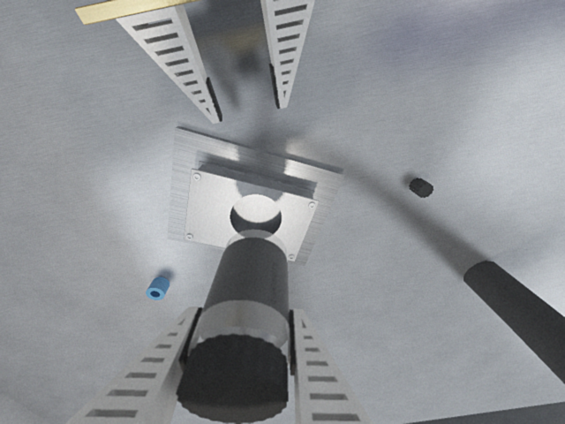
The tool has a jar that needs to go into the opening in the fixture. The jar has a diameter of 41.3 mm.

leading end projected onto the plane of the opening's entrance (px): (259, 210)
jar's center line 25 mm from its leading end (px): (251, 282)
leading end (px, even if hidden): (256, 253)
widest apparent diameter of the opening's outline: 53 px
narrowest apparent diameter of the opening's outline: 45 px
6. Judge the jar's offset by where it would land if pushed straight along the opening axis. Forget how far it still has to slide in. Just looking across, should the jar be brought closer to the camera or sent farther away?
farther away
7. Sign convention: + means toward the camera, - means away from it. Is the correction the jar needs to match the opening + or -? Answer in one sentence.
The correction is -.
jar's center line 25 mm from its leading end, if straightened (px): (254, 282)
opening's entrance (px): (256, 218)
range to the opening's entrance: 20.9 cm
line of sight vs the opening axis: 30°
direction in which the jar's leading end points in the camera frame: [0.00, -0.48, 0.88]
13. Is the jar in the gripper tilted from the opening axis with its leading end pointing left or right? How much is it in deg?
right, 3°
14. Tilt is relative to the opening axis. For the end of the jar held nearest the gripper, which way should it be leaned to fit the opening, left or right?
right
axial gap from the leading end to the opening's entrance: 61.7 mm
